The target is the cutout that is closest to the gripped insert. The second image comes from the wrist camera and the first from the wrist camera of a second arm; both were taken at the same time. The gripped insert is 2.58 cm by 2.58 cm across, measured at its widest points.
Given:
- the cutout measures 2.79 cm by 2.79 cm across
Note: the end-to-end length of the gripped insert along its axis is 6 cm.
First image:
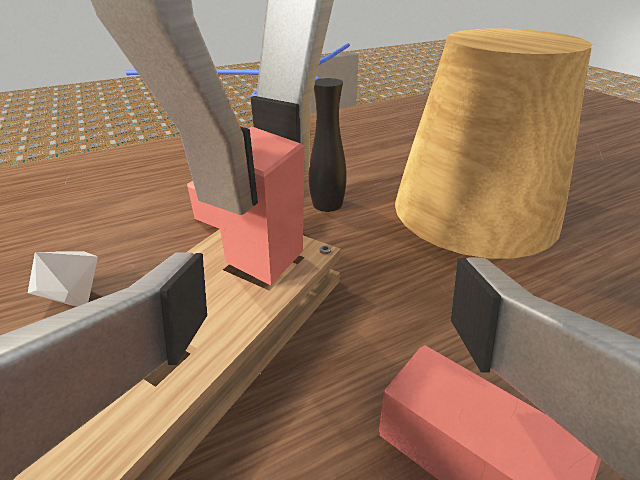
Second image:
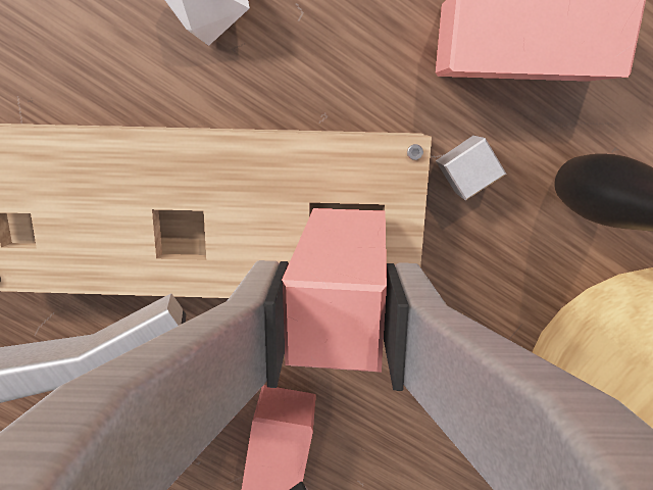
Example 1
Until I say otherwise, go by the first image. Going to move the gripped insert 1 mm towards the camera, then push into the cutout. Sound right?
Not yet. Tilt the gripped insert's back end 8° away from the camera, pivoting on its tip. Then make that move, and guide it straight in.
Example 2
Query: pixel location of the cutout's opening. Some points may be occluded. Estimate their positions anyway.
[264, 263]
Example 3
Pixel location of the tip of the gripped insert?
[265, 258]
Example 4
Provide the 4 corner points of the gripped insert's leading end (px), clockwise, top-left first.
[229, 263], [260, 235], [299, 253], [270, 284]
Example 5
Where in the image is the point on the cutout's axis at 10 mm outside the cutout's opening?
[262, 246]
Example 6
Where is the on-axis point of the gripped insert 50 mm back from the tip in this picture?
[258, 168]
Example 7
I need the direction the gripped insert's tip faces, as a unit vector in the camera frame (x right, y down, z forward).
[-0.04, 0.73, 0.68]
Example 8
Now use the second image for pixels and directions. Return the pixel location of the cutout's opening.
[345, 239]
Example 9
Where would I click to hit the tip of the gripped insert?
[348, 241]
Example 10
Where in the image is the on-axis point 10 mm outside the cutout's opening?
[346, 247]
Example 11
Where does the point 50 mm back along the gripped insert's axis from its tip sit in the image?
[336, 310]
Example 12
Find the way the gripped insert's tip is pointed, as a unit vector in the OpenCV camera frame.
[0.11, -0.38, 0.92]
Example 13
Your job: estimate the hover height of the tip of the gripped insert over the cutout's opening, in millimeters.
2 mm
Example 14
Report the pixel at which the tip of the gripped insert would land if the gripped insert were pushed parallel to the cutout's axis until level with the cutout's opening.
[348, 239]
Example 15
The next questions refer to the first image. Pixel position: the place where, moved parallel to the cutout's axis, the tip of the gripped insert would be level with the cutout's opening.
[265, 262]
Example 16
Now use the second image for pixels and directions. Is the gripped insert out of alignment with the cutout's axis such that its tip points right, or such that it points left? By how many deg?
right, 5°
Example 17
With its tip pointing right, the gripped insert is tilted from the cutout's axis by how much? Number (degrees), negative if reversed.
+5
